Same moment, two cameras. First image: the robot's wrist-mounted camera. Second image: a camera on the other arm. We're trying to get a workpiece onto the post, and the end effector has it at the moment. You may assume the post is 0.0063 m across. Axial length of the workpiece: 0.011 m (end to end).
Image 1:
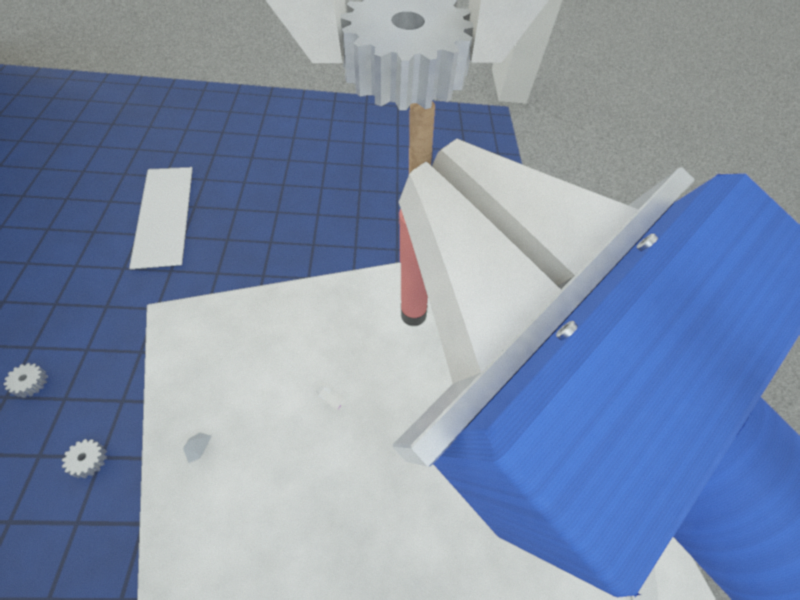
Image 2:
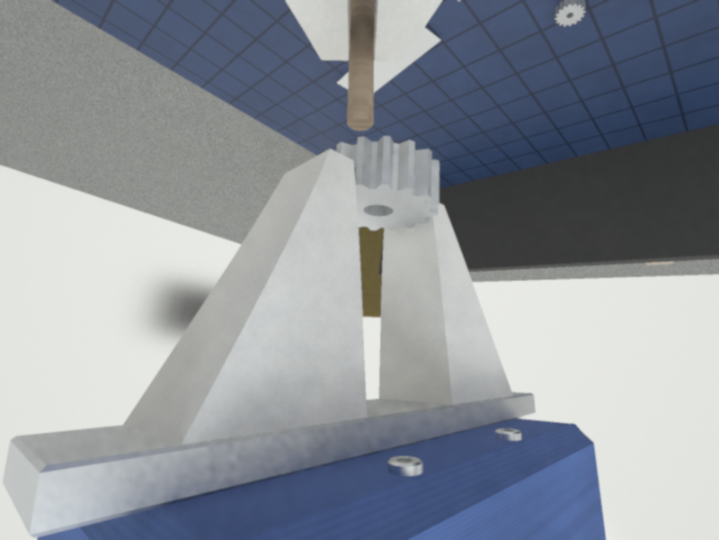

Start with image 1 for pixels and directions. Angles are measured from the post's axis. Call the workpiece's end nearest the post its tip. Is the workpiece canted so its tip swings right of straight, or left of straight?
Left
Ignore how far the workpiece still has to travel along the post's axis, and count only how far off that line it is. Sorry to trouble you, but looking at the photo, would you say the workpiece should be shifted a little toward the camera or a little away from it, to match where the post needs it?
away
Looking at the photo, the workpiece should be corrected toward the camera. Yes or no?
No
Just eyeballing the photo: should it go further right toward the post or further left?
It should go further right.
